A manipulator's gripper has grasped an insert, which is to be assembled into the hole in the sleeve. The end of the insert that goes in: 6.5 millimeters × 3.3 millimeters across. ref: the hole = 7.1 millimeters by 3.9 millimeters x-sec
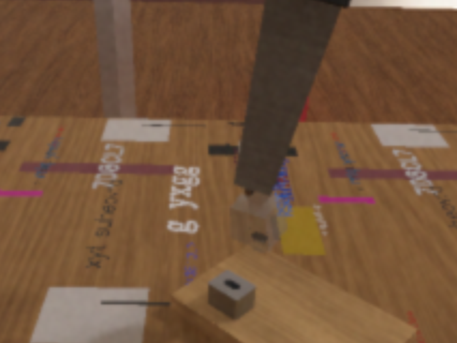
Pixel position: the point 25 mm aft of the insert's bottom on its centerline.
[255, 196]
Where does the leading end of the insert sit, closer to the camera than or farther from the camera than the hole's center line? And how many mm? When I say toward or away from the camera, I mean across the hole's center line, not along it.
farther, 2.9 mm
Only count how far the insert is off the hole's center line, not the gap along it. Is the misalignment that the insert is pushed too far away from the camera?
Yes
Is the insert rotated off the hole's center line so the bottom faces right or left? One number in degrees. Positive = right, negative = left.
8
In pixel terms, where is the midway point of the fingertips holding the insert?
[256, 179]
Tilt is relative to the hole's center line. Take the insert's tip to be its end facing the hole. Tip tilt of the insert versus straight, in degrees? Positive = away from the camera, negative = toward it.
+9°
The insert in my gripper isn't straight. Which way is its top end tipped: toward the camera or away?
Toward the camera.
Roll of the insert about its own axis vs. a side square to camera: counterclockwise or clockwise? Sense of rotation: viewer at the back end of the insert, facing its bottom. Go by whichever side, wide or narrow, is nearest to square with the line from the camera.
clockwise
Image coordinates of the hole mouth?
[232, 284]
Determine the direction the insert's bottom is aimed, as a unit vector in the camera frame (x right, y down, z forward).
[0.14, 0.71, 0.69]
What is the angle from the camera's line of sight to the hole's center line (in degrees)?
51°
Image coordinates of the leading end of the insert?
[260, 249]
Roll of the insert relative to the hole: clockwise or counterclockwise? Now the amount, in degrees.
Unclear from this view: somewhere between 18° clockwise and 28° counterclockwise. I'd look again from closer, or from another side.
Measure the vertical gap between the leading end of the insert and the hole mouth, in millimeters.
15.4 mm
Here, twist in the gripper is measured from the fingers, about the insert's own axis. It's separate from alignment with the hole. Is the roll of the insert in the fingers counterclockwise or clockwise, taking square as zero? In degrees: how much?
Hard to tell from this view: somewhere between 36° clockwise and 10° counterclockwise. I'd look again from closer, or from another side.
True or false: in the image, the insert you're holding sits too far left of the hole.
False
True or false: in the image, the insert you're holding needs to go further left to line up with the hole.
True
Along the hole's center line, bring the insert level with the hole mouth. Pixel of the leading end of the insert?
[257, 281]
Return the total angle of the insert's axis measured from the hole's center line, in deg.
12°
